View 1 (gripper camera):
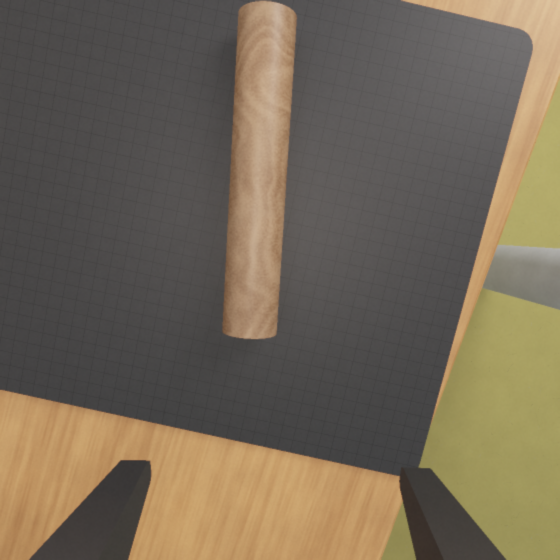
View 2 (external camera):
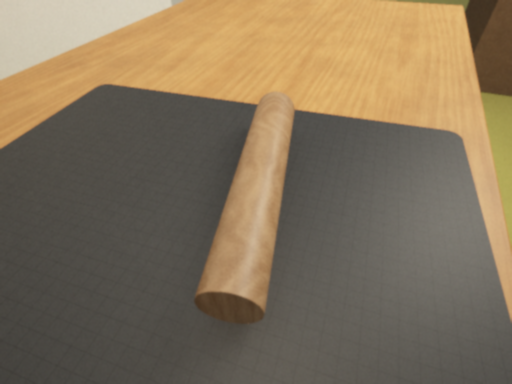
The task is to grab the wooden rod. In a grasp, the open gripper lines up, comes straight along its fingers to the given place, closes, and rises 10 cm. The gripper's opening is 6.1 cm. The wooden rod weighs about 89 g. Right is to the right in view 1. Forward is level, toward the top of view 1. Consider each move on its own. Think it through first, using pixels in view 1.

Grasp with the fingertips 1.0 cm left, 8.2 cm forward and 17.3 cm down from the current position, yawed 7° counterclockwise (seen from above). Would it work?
Open fingertips: (213, 197) and (313, 187)
Their height above the table: 0.4 cm
Way in: clear.
The fingers overlap it by 3.0 cm from their tips.
Width at the pads: 3.3 cm
Once gripped, the pads press on it about 10° from head-on.
Weight: about 89 g
Center of mass: (258, 180)
The pads can hold that.
Answer: Yes

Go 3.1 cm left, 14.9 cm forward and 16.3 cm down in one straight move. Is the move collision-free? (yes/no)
Path of the gripper's tip: (275, 470) to (224, 70)
Height above the table: 17.6 cm to 1.3 cm
After 20.3 cm, a finger hits the wooden rod at (282, 93).
Answer: no

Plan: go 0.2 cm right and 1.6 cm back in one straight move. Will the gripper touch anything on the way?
Path of the gripper's tip: (275, 470) to (281, 531)
Height above the table: 17.6 cm to 17.6 cm
Nothing is in the way.
Answer: No.

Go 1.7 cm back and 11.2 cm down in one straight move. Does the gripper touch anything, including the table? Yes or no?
Path of the gripper's tip: (275, 470) to (277, 383)
Height above the table: 17.6 cm to 6.4 cm
Nothing is in the way.
Answer: No

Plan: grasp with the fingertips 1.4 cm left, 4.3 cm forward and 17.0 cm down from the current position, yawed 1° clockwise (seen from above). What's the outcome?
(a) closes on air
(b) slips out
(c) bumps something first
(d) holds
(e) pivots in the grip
Open fingertips: (207, 254) and (306, 258)
Their height above the table: 0.7 cm
Way in: clear.
The fingers overlap it by 2.7 cm from their tips.
Width at the pads: 3.2 cm
Once gripped, the pads press on it head-on.
Weight: about 89 g
Center of mass: (258, 180)
The pads can hold that.
Answer: d

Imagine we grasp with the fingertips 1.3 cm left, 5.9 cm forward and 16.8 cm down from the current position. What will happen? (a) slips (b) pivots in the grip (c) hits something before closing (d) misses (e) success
Open fingertips: (206, 229) and (307, 231)
Their height above the table: 0.8 cm
Way in: clear.
The fingers overlap it by 2.5 cm from their tips.
Width at the pads: 3.2 cm
Once gripped, the pads press on it head-on.
Weight: about 89 g
Center of mass: (258, 180)
The pads can hold that.
Answer: e
